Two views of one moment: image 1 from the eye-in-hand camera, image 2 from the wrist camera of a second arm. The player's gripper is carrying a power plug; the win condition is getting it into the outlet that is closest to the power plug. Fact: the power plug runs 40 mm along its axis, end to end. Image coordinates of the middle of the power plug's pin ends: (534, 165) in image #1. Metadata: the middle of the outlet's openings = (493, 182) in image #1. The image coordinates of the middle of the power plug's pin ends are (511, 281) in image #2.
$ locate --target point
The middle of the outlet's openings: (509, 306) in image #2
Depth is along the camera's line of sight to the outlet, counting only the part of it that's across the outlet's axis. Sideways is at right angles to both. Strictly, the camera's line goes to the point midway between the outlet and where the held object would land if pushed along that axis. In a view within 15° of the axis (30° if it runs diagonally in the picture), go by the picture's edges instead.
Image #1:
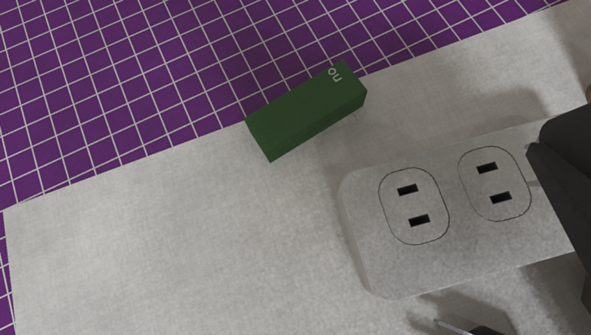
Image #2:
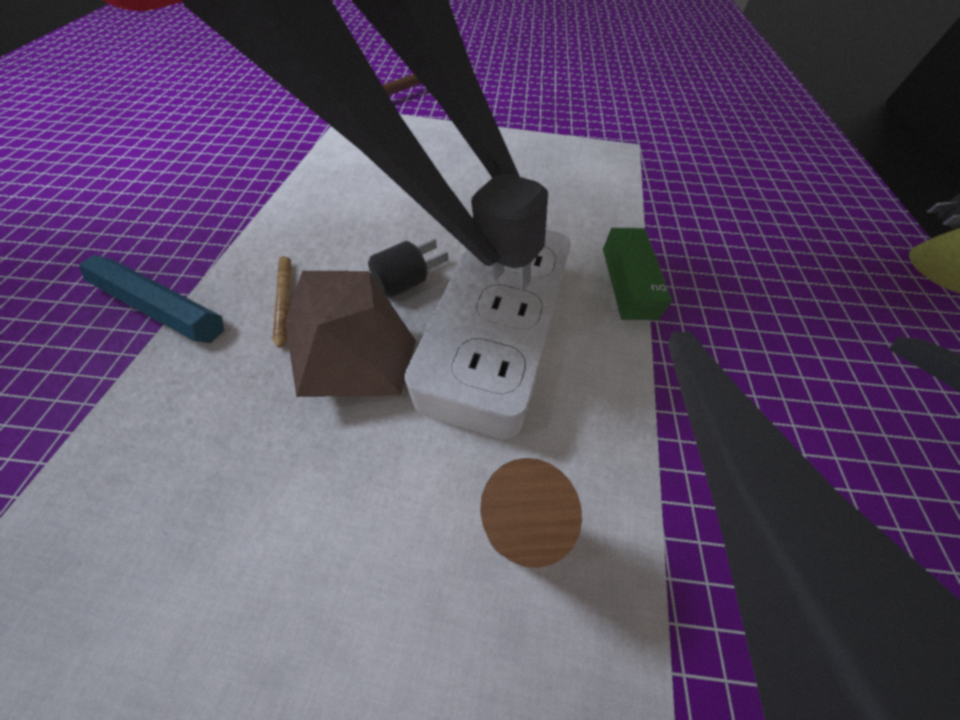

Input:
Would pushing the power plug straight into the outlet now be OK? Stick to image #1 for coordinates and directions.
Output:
No. Swing the power plug's back end 7° toward the top of the picture, pivoting on its leading end. Twist it 18° counterclockwise, as seen from its back end. Shift the power plug 4 mm to the near side. Then push it straight in.

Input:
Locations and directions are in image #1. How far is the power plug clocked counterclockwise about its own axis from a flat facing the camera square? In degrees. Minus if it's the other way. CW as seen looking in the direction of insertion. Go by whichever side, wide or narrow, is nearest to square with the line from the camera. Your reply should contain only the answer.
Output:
-16
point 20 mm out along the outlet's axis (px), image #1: (524, 168)
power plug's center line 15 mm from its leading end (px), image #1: (568, 157)
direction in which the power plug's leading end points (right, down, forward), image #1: [0.03, 0.16, 0.99]
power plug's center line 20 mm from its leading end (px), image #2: (510, 241)
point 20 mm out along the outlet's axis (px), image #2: (513, 275)
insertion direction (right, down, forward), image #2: [-0.02, 0.52, 0.85]
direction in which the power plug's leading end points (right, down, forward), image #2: [0.10, 0.55, 0.83]
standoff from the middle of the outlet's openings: 20 mm
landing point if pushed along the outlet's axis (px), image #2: (507, 311)
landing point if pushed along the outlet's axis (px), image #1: (502, 180)
